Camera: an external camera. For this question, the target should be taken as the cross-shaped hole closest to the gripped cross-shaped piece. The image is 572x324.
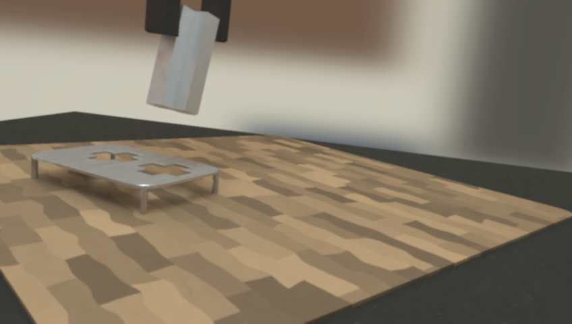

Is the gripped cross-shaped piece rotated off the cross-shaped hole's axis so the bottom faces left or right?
Left
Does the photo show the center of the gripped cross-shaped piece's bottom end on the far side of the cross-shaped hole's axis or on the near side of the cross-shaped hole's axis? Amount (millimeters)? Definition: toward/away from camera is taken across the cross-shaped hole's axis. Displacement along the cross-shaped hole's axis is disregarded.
Unclear from this view: probably between 14.0 mm to the near side and 0.0 mm. I'd look again from closer, or from another side.
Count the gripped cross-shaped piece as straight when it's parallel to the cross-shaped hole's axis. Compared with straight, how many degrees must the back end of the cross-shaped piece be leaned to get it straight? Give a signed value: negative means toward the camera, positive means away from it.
-10°
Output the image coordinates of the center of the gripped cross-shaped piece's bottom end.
(171, 109)
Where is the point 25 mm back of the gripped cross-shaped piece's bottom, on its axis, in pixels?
(178, 77)
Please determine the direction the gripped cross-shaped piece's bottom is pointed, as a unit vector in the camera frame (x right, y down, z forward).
[-0.22, 0.98, -0.01]
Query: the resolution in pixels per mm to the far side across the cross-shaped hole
0.3
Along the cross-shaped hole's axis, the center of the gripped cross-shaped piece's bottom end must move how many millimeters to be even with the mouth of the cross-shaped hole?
47.5 mm
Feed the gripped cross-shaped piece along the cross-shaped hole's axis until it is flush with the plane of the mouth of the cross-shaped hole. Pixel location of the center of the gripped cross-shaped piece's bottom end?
(169, 169)
